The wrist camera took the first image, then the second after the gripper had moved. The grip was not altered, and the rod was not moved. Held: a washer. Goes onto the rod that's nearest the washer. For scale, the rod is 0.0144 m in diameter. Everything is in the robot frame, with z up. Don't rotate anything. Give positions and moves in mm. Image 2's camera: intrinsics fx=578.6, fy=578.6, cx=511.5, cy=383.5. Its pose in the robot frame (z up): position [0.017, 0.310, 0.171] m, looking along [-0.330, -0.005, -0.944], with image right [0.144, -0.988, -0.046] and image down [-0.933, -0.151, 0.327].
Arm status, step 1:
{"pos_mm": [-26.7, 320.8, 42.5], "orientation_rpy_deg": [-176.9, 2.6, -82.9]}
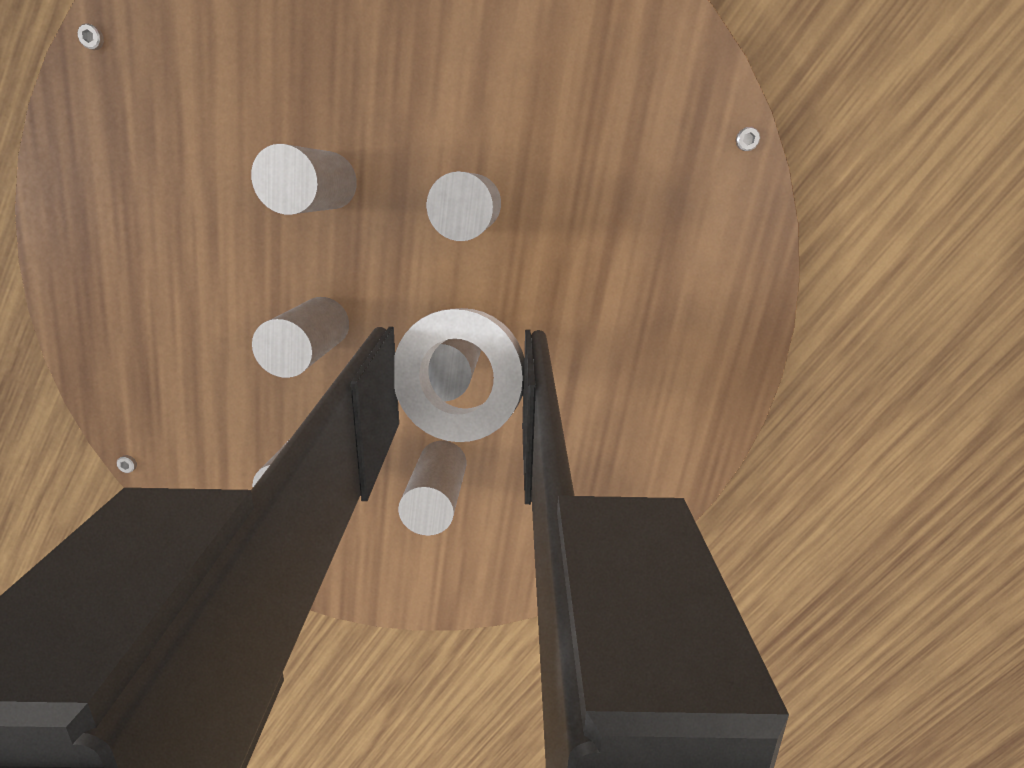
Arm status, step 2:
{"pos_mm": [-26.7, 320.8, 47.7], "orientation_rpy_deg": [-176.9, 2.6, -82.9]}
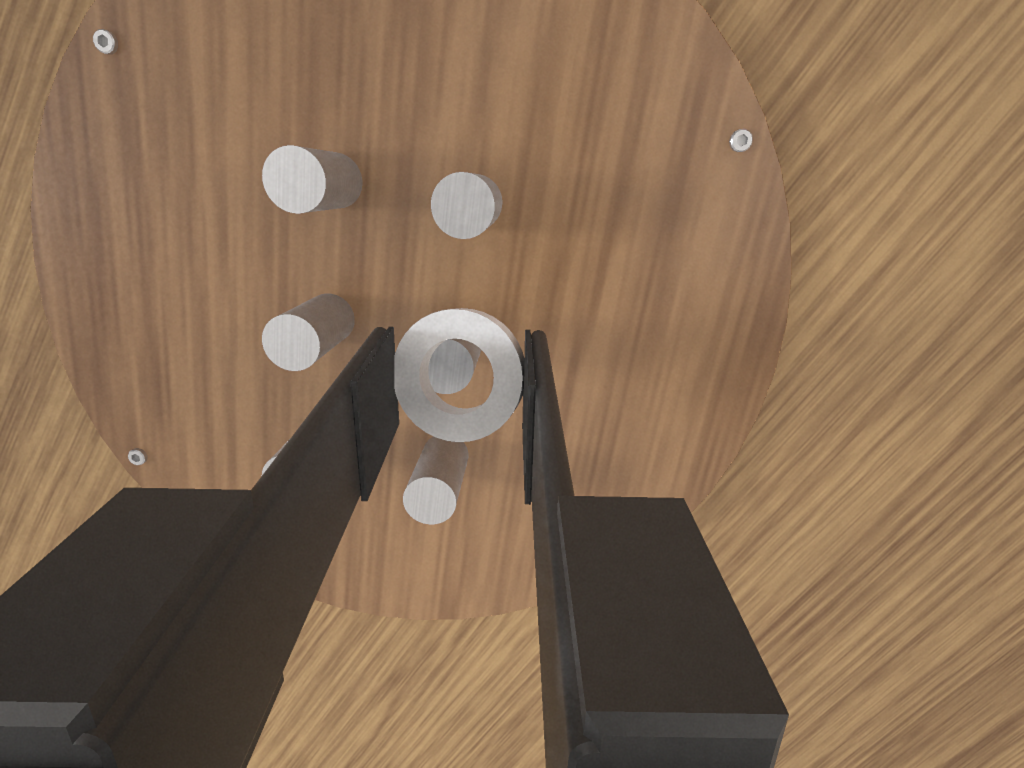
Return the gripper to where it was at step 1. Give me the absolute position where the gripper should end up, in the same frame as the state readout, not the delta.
[-26.7, 320.8, 42.5]
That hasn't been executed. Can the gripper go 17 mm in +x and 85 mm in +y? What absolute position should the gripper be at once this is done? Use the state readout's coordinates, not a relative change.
[-9.7, 405.8, 47.7]
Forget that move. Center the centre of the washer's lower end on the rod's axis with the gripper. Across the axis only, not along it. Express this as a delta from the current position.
[-2.7, 5.7, 0.0]
